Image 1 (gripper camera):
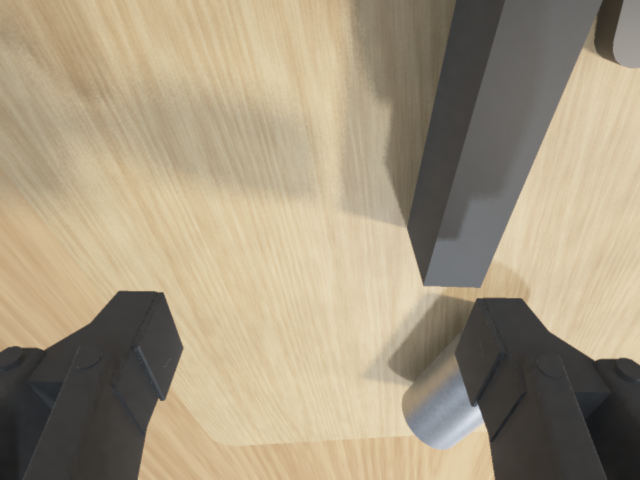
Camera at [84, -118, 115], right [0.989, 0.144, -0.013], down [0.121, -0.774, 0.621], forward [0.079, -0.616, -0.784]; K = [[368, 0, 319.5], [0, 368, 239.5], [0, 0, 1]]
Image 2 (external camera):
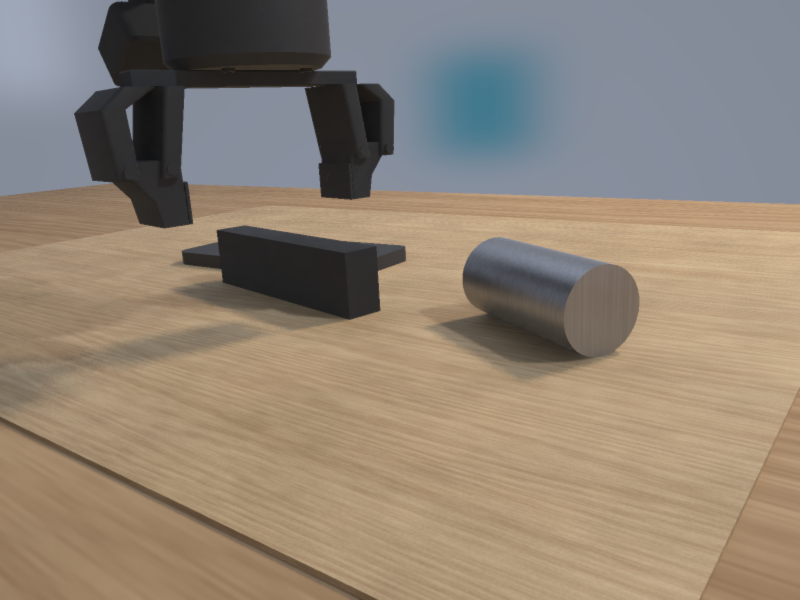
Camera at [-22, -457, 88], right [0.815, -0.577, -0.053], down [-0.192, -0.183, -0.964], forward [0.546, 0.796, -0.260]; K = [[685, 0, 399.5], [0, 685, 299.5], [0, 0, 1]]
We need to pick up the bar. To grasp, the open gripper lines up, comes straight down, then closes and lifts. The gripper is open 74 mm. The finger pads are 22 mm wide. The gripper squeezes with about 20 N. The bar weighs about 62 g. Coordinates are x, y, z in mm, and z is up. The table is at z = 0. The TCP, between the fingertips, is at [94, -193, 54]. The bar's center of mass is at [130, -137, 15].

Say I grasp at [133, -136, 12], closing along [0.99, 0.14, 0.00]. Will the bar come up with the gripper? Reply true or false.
true
